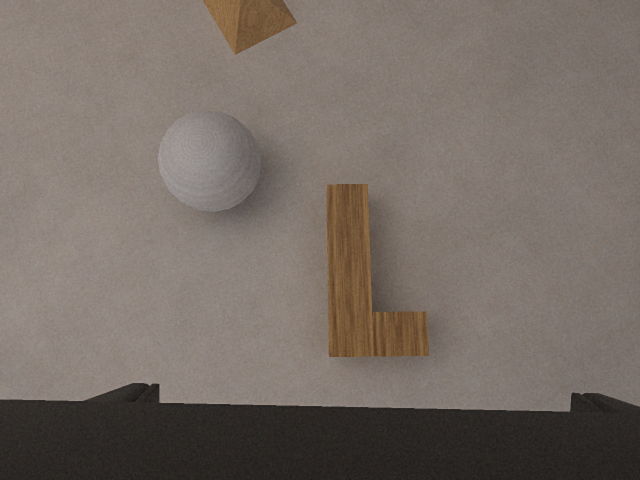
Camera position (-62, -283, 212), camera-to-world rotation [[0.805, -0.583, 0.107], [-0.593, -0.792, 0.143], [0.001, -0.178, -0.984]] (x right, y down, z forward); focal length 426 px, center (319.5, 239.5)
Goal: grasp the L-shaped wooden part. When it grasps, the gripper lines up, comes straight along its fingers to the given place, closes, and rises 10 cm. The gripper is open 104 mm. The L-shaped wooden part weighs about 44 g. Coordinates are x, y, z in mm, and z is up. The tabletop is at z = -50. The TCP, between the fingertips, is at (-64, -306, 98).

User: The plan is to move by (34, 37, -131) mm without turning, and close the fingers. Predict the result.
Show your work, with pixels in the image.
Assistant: Open fingertips: (258, 263) and (438, 266)
Their height above the table: 17 mm
Way in: clear.
The fingers overlap it by 8 mm from their tips.
Width at the pads: 23 mm
Once gripped, the pads press on it head-on.
Weight: about 44 g
Center of mass: (359, 284)
The pads can hold that.
Answer: It's held firmly, and lifts cleanly.

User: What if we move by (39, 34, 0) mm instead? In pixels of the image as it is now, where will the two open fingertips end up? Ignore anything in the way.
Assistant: (212, 203) and (590, 210)
